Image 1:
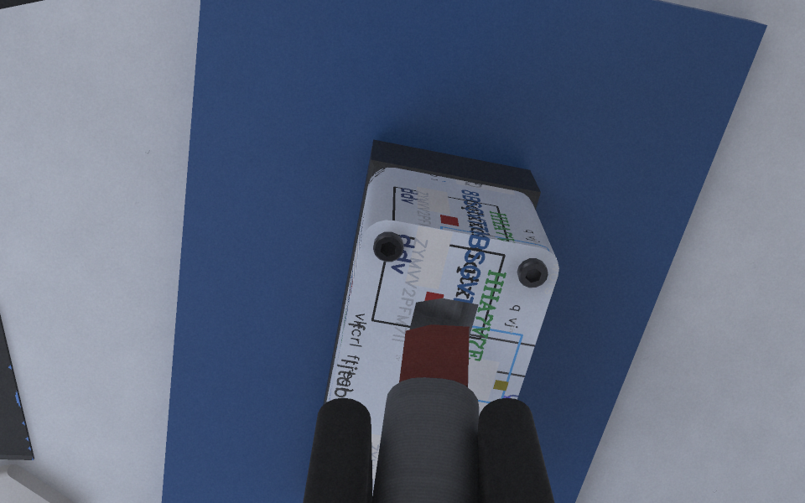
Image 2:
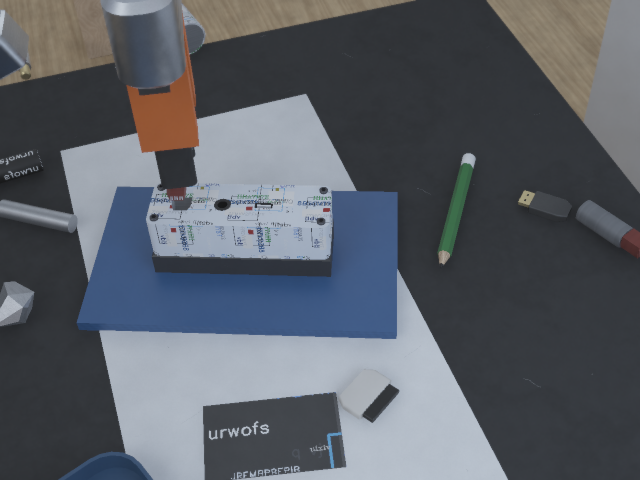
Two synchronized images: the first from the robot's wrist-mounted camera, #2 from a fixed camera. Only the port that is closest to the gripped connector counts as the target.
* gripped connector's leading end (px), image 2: [176, 193]
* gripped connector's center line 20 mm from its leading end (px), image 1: [430, 428]
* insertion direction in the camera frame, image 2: [0.03, 0.68, 0.73]
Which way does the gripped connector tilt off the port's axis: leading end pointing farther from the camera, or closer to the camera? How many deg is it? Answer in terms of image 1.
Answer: 10.0° closer
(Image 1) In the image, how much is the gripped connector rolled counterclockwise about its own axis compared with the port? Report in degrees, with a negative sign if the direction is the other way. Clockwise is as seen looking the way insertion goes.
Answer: 11.4
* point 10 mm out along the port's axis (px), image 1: [443, 353]
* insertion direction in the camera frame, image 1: [0.00, -0.43, 0.90]
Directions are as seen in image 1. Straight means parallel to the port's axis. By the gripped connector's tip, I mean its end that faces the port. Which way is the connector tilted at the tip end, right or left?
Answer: Right
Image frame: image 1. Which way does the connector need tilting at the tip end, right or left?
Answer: Left
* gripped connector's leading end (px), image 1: [436, 348]
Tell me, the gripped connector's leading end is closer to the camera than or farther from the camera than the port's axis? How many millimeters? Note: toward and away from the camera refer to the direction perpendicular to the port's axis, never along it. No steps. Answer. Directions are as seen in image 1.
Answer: 2.1 mm closer
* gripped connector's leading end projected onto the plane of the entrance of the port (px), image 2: [178, 205]
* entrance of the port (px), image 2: [181, 203]
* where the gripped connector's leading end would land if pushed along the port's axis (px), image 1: [434, 318]
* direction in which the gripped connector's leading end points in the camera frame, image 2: [-0.16, 0.62, 0.77]
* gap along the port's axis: 11.5 mm
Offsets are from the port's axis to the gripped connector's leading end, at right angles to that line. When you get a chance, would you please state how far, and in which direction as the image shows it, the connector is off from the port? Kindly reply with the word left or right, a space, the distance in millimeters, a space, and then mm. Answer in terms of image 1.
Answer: left 1.3 mm
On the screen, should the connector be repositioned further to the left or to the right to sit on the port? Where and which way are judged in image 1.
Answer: It should be repositioned further to the right.
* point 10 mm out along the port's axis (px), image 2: [179, 193]
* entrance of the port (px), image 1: [441, 326]
